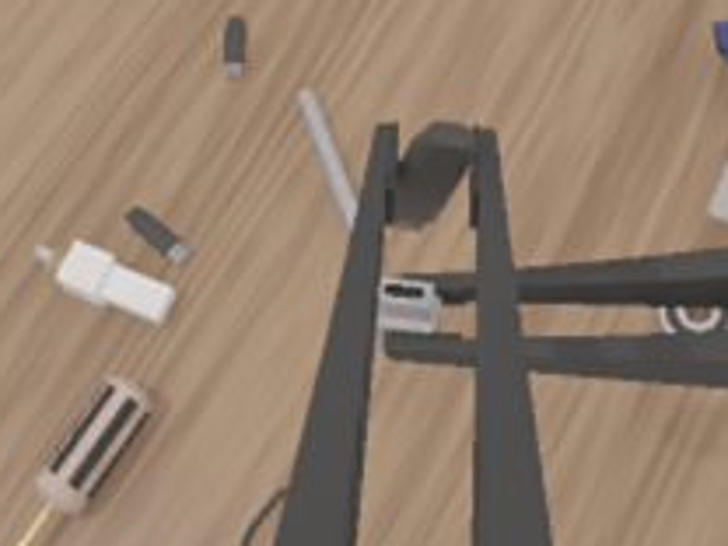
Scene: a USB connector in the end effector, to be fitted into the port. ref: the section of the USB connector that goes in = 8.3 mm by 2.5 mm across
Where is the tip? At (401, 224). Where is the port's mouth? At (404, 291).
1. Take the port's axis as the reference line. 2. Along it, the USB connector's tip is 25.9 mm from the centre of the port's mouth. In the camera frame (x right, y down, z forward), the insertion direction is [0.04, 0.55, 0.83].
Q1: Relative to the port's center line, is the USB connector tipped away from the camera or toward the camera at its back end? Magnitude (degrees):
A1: toward, 4°
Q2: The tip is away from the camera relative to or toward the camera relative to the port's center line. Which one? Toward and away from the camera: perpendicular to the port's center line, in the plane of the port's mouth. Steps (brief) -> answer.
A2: Tip at (401, 224), port at (404, 291)
Gap along the axis ≈ 25.9 mm
Pushed straight in, it lands at (406, 282)
Its miss has a component of 8.8 px away from the camera
Scale that way ≈ 4.59 px/mm
Offset = 8.8 / 4.59 = 1.9 mm
=> away
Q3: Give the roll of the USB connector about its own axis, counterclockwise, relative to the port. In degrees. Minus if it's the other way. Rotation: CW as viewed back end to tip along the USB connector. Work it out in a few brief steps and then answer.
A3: Across its tip, its midline runs from (379, 220) to (424, 227)
Matched to the port, that would run from (379, 218) to (423, 229)
So it's rolled about 6° counterclockwise
=> 6
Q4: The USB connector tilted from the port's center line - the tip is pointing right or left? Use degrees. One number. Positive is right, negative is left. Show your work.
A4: Tip at (401, 224)
30 mm back along its center line: (444, 146)
If it were straight, that would be at (395, 134)
The difference has a component of 48.0 px right
At about 6.56 px/mm, that's 48.0 / 6.56 = 7.3 mm
Its back end leans asin(7.3 / 30) = 14° that way, so its tip points left
=> -14
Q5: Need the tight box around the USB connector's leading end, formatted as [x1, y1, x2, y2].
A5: [379, 215, 424, 232]
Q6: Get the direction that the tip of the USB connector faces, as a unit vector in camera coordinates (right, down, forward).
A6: [-0.21, 0.49, 0.84]
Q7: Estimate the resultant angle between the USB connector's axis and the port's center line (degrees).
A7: 15°
